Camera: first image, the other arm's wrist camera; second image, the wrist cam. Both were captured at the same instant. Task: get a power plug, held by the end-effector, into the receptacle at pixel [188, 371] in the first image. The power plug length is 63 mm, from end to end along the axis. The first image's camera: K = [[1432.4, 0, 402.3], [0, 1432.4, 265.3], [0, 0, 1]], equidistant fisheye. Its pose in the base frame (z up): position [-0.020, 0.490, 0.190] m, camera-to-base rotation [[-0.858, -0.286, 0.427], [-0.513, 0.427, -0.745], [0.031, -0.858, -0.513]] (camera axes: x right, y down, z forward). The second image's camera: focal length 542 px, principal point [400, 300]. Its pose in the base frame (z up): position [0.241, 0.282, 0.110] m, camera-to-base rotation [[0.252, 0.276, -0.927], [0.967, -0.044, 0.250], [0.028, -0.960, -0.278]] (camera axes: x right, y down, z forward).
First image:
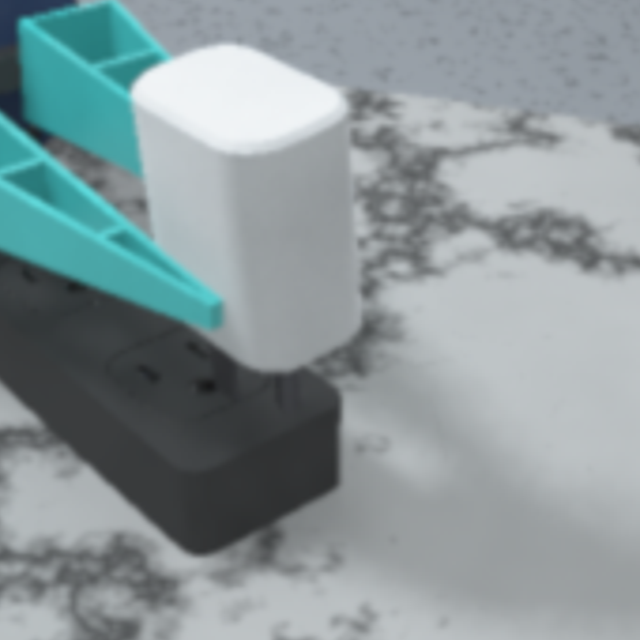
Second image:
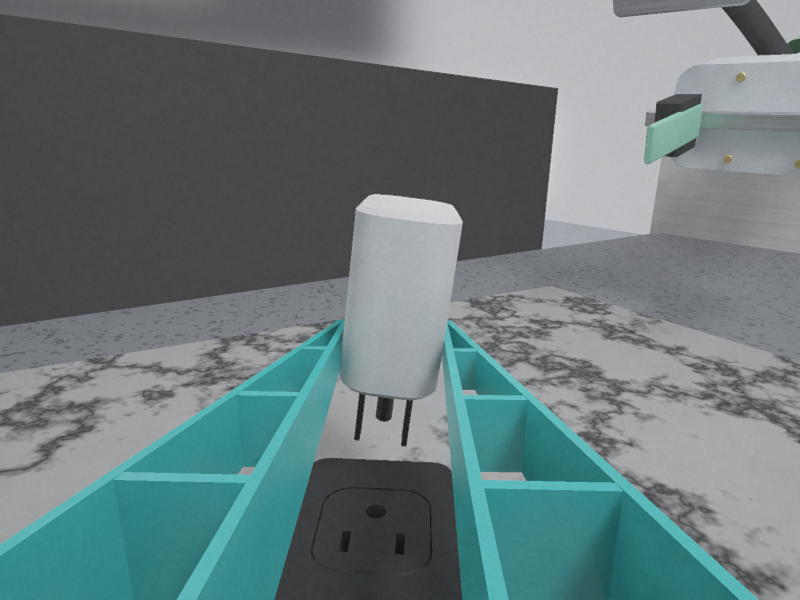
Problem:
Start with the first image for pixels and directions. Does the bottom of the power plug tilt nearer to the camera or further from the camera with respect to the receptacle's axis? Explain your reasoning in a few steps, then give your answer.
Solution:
Bottom at [271, 391]
50 mm back along its center line: [243, 160]
If it were straight, that would be at [266, 150]
The difference has a component of 7.2 px nearer to the camera
At about 2.65 px/mm, that's 7.2 / 2.65 = 2.7 mm
Its top leans asin(2.7 / 50) = 3° that way, so its bottom points further from the camera
So: Further
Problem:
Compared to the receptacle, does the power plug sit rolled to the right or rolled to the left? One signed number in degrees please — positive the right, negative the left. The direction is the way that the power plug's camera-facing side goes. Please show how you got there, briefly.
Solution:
Across its bottom, its midline runs from [241, 408] to [300, 374]
Matched to the receptacle, that would run from [241, 408] to [300, 374]
So it's rolled about 0°
So: 0
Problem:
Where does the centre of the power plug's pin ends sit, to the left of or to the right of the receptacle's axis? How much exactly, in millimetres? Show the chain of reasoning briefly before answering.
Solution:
Bottom at [271, 391], receptacle at [188, 371]
Gap along the axis ≈ 10.5 mm
Pushed straight in, it lands at [272, 435]
Its miss has a component of 80.9 px to the right
Scale that way ≈ 5.05 px/mm
Offset = 80.9 / 5.05 = 16.0 mm
So: Right, 16.0 mm
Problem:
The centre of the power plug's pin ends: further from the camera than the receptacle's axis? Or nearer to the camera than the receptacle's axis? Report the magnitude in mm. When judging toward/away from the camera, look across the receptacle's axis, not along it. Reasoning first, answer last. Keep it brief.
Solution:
The first image: bottom at [271, 391], receptacle at [188, 371]
The second image: bottom at [382, 428], receptacle at [374, 526]
Let g be the gap along the axis, d the offset away from the first image's camera, and s the offset to the right in the first image
s ≈ 16.0 mm
In the first image it looks -4.5 mm out along the axis: 0.82 g + 0.57 d - 0.02 s = -4.5
In the second image it looks 25.4 mm out along the axis: 0.78 g - 0.49 d + 0.4 s = 25.4
Solving: g = 10.4 mm, d = -22.3 mm
So: Nearer, 22.3 mm
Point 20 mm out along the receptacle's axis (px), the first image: [183, 288]
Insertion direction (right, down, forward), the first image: [-0.03, 0.86, 0.51]
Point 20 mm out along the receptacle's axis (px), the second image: [375, 452]
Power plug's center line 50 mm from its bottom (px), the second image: [404, 256]
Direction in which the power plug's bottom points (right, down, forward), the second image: [-0.12, 0.95, 0.28]
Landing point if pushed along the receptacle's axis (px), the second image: [381, 461]
